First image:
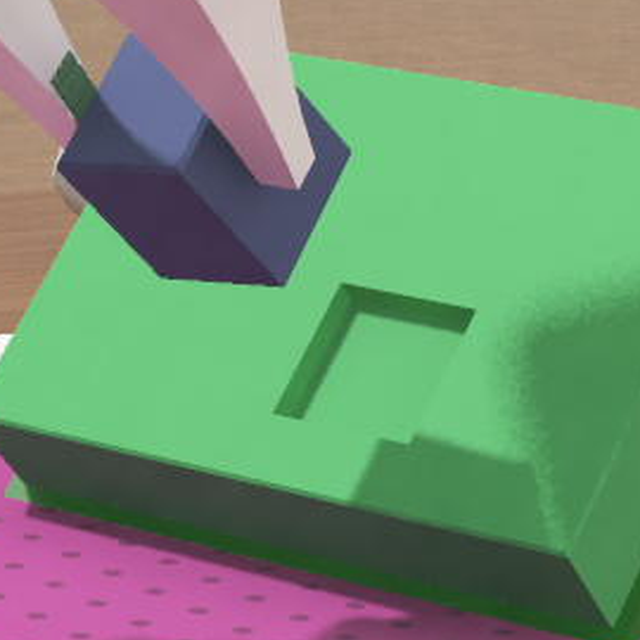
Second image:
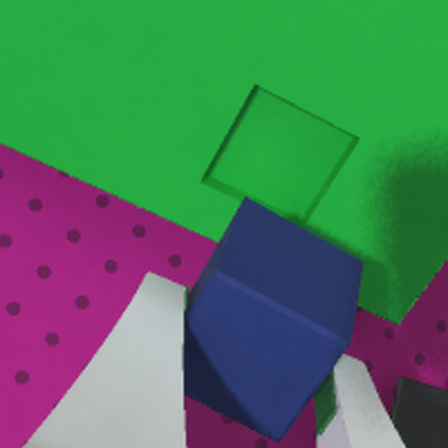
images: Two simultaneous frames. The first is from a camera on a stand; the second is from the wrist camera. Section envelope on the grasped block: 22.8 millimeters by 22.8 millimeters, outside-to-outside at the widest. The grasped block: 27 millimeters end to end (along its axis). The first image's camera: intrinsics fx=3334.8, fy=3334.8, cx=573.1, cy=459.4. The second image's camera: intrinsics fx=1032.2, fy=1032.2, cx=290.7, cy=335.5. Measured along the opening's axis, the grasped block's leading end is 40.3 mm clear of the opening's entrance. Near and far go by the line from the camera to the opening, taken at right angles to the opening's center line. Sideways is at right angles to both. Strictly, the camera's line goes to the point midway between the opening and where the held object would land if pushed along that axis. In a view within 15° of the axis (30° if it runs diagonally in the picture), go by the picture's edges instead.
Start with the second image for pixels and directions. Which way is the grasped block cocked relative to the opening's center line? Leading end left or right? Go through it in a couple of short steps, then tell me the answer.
Leading end at (274, 277)
20 mm back along its center line: (255, 338)
If it were straight, that would be at (275, 346)
The difference has a component of 20.2 px left
At about 6.36 px/mm, that's 20.2 / 6.36 = 3.2 mm
Its rear end leans asin(3.2 / 20) = 9° that way, so its leading end points right
Answer: Right
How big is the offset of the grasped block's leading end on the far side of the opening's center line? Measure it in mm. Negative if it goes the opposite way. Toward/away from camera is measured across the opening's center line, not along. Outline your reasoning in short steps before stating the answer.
The second image: leading end at (274, 277), opening at (279, 160)
The first image: leading end at (259, 218), opening at (374, 361)
Let g be the gap along the axis, d the offset away from the second image's camera, and s the offset to the right in the second image
s ≈ -1.7 mm
In the second image it looks 20.0 mm out along the axis: 0.44 g + 0.9 d + 0.01 s = 20.0
In the first image it looks 25.2 mm out along the axis: 0.65 g - 0.7 d - 0.29 s = 25.2
Solving: g = 40.6 mm, d = 2.4 mm
Answer: 2.4
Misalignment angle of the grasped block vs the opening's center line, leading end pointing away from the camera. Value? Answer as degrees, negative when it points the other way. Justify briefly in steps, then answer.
If it were straight, the grasped block would be seen about 33° from end-on
It's seen about 30° from end-on
Its rear end leans 33 - 30 = 3° towards the camera, so its leading end points away from the camera
Answer: 3
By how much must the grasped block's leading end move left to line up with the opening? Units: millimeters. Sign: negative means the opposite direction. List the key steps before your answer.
Leading end at (274, 277), opening at (279, 160)
Gap along the axis ≈ 40.3 mm
Pushed straight in, it lands at (271, 171)
Its miss has a component of 8.5 px left
Scale that way ≈ 4.9 px/mm
Offset = 8.5 / 4.9 = 1.7 mm
Answer: -1.7
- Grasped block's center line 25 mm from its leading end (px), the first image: (159, 108)
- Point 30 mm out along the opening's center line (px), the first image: (298, 244)
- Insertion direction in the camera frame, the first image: [0.31, 0.53, 0.79]
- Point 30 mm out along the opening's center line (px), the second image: (282, 235)
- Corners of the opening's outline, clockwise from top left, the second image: (254, 83), (360, 138), (301, 230), (199, 182)
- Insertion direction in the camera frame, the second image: [-0.03, -0.59, 0.81]
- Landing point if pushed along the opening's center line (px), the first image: (364, 377)
